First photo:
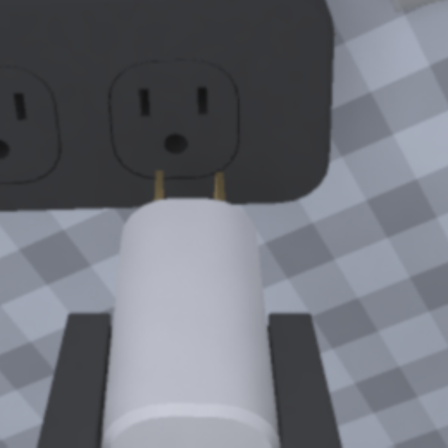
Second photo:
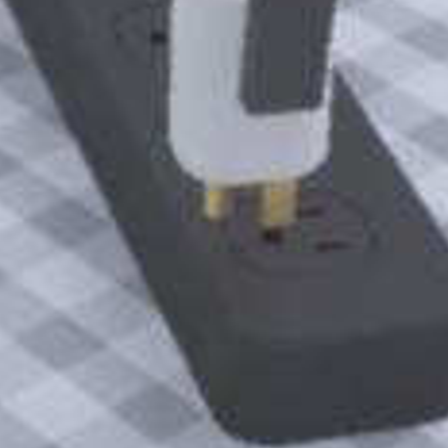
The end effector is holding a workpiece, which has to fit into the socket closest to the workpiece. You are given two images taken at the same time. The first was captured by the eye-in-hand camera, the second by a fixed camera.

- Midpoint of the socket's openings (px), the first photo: (174, 121)
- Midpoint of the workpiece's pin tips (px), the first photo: (188, 200)
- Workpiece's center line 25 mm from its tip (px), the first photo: (188, 290)
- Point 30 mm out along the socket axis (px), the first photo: (171, 210)
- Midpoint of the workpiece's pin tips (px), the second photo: (244, 209)
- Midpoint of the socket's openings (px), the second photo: (298, 233)
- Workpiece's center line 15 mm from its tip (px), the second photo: (247, 150)
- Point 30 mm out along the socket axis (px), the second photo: (311, 116)
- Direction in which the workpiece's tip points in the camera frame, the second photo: [0.01, 0.79, 0.61]
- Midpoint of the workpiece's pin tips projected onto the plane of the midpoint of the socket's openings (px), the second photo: (241, 248)
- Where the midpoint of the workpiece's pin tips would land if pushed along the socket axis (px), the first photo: (188, 172)
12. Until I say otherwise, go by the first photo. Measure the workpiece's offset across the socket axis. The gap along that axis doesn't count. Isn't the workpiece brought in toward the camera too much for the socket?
No
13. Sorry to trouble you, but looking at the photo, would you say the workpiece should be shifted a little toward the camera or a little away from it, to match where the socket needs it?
toward
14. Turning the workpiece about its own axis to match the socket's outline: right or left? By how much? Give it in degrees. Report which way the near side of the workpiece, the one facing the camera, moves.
4° left
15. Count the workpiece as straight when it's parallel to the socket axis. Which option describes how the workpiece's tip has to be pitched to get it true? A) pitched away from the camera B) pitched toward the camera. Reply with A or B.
A
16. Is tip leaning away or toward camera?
toward
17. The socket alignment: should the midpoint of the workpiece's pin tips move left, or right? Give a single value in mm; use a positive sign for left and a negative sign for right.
+3.3
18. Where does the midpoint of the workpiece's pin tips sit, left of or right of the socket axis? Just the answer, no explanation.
Right
